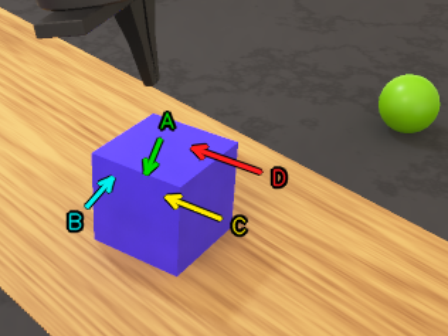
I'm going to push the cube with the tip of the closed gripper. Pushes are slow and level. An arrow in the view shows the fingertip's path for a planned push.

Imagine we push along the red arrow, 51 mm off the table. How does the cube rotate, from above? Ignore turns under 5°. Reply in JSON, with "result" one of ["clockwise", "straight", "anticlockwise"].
{"result": "anticlockwise"}
